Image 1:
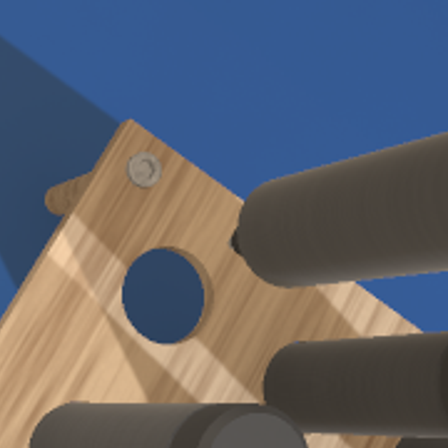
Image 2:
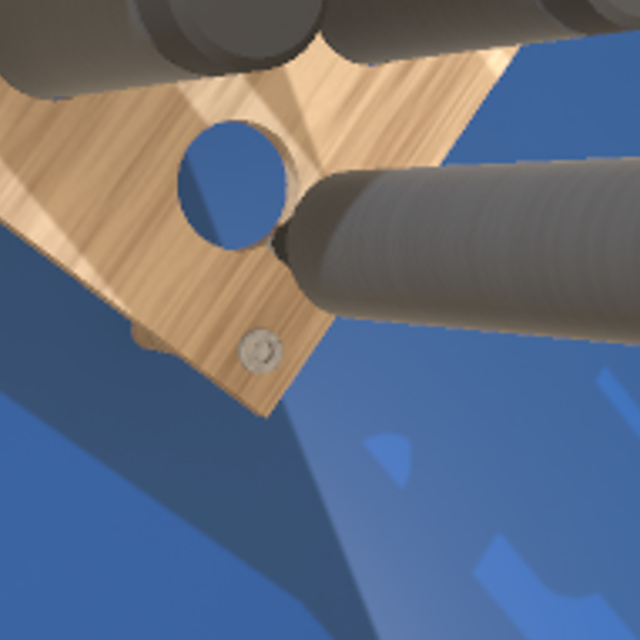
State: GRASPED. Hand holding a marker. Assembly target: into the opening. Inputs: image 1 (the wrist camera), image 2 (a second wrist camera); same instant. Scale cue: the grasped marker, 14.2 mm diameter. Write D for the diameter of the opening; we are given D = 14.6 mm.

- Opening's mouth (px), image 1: [168, 295]
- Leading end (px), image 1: [232, 243]
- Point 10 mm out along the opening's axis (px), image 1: [196, 291]
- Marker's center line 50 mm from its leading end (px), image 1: [414, 208]
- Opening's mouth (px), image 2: [239, 185]
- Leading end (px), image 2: [271, 242]
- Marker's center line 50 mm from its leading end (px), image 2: [539, 249]
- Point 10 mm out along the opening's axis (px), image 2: [274, 185]
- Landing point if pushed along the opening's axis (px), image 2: [213, 239]
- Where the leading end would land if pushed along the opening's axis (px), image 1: [183, 254]
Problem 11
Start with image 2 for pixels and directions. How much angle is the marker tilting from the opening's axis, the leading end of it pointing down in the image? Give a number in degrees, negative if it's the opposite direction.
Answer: 1
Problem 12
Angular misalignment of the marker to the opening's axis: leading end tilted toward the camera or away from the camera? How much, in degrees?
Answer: Toward, 3°
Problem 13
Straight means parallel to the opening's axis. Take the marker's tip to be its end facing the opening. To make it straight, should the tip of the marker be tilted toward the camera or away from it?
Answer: The tip should be tilted 3° away from the camera.
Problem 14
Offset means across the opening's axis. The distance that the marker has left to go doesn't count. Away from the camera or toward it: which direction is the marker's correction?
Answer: Away from the camera.
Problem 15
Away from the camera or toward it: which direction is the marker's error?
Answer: Toward the camera.
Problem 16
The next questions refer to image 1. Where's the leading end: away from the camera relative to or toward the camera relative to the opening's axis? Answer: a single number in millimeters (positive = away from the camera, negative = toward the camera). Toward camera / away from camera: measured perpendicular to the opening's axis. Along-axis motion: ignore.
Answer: 3.7
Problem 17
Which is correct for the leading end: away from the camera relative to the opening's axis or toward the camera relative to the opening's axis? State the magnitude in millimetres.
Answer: Away, 3.7 mm
